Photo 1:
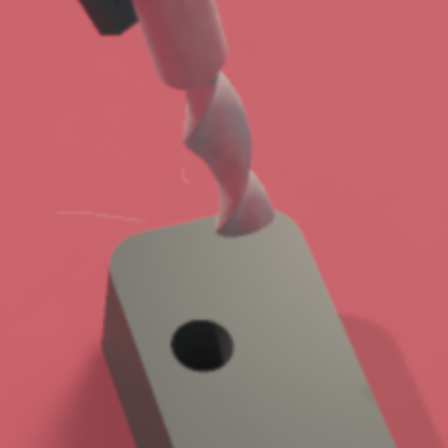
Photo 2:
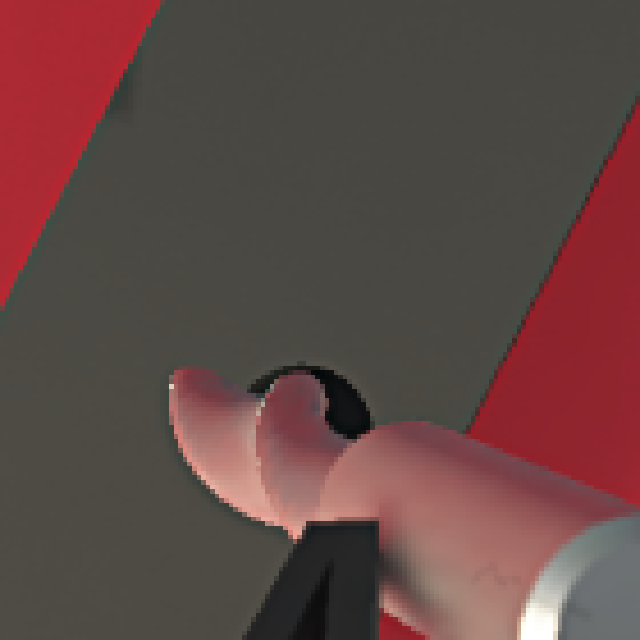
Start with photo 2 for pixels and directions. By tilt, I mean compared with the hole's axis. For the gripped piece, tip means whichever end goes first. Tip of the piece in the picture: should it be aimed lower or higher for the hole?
lower
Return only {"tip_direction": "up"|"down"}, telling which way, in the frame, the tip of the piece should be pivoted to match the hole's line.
{"tip_direction": "down"}
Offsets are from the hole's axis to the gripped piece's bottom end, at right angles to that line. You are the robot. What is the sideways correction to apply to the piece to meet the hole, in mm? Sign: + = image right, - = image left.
+2.6 mm
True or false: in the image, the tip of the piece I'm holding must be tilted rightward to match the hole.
True
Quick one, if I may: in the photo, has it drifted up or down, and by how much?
Up, 1.6 mm
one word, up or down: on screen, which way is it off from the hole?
up
